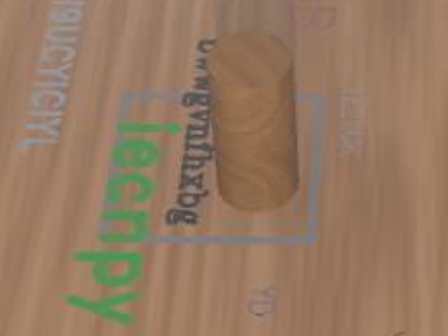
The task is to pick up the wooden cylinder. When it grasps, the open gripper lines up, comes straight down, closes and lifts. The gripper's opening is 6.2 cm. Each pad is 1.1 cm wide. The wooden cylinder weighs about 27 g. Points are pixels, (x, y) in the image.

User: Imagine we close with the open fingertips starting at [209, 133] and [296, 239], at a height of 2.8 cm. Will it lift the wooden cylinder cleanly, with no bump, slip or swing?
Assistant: No.
